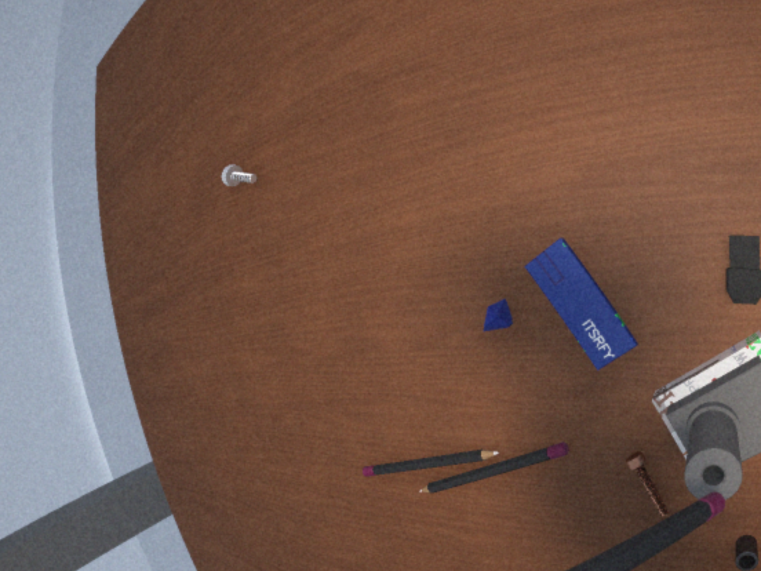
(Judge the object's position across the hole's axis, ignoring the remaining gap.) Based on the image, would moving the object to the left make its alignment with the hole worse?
No
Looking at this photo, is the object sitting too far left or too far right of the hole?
It's sitting too far right.
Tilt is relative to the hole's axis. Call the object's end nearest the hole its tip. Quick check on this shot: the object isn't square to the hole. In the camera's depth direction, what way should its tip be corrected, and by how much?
Toward the camera, 13°
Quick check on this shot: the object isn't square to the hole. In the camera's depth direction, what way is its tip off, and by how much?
Away from the camera, 13°
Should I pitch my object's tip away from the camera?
No.
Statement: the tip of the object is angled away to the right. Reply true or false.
true
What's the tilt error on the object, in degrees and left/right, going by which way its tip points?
24° right
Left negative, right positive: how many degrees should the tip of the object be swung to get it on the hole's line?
-24°
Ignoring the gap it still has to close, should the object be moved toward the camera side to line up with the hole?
Yes
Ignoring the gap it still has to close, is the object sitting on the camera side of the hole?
No
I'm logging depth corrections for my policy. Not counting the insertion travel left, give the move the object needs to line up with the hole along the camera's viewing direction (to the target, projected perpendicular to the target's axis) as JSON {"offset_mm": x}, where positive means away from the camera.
{"offset_mm": -4.5}
